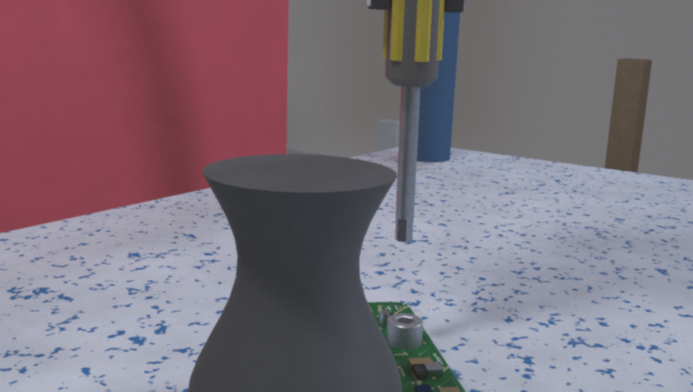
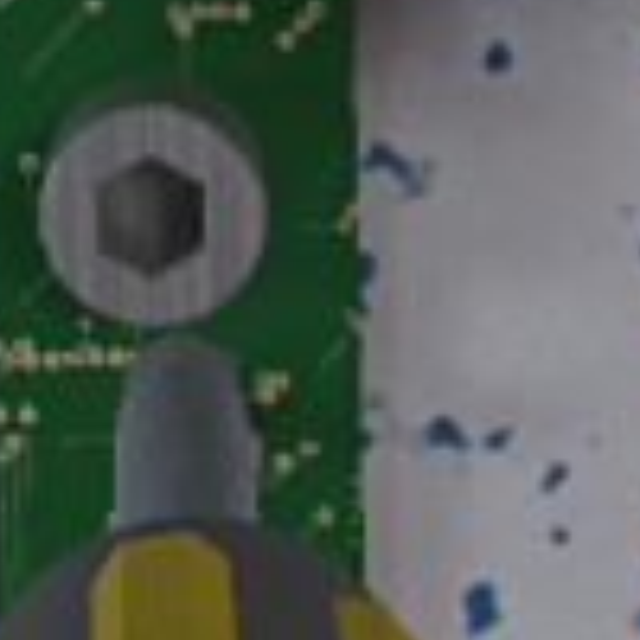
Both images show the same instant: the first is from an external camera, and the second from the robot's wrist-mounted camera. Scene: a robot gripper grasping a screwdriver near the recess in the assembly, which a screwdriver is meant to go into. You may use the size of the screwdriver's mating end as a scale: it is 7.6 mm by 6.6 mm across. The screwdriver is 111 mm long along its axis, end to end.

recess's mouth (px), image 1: (405, 319)
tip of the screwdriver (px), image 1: (403, 239)
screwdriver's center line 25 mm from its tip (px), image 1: (406, 182)
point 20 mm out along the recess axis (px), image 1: (407, 275)
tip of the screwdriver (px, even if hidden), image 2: (181, 389)
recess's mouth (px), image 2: (153, 218)
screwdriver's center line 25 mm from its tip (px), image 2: (185, 495)
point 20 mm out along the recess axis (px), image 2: (148, 292)
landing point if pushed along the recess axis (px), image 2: (185, 247)
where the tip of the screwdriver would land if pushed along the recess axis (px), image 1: (399, 318)
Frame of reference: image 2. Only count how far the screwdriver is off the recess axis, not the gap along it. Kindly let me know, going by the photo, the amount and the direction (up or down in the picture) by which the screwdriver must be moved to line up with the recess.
Up, 2 mm
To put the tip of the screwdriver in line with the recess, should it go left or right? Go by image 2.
left
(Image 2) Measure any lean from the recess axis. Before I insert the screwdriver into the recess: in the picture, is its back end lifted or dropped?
Lifted
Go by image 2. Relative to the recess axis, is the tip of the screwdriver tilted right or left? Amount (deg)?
1° left
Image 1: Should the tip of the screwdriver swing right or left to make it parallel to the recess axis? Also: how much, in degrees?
0°
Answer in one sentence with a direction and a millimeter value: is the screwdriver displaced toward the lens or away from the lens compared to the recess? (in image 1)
It is displaced 1 mm away from the lens.
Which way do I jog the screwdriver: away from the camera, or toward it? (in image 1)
toward
